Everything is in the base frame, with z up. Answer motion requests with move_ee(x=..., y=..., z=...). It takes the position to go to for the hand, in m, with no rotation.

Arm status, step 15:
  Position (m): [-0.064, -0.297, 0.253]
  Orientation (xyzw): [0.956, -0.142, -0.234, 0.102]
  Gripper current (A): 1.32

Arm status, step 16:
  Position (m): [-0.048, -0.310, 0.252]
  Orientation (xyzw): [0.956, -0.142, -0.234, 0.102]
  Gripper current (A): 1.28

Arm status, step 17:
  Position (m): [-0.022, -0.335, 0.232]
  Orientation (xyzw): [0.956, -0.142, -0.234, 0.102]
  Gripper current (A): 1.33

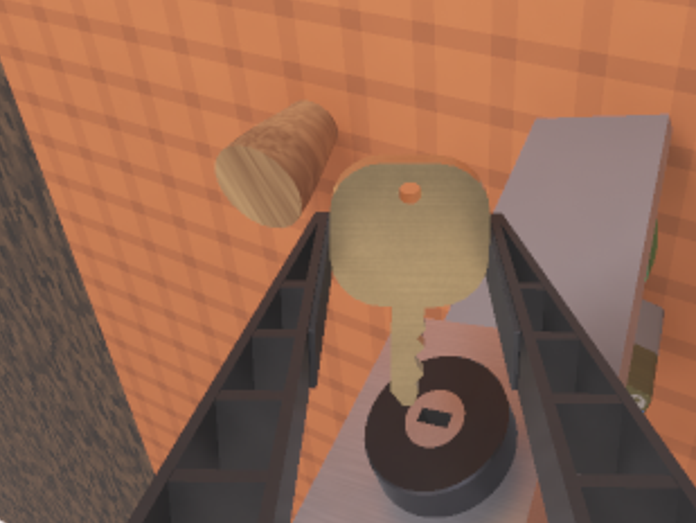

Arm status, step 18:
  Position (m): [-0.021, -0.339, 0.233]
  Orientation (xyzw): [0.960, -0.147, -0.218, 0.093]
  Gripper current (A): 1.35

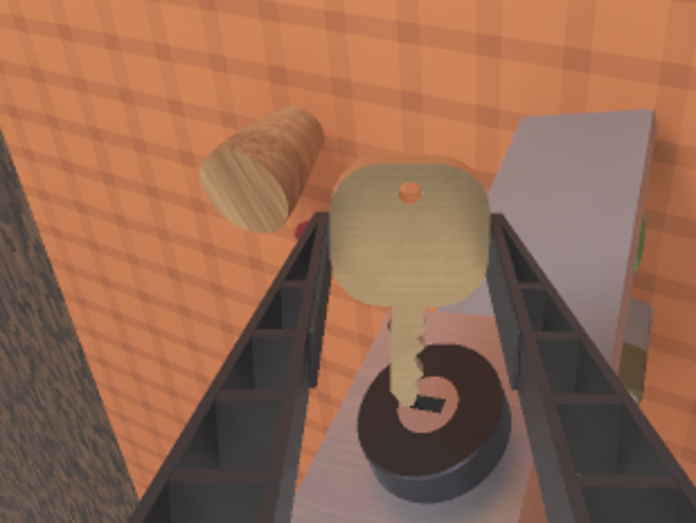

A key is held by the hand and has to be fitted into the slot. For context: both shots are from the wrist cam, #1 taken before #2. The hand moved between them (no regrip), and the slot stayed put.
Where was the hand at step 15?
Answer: [-0.064, -0.297, 0.253]
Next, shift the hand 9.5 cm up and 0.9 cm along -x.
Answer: move_ee(x=-0.030, y=-0.339, z=0.328)
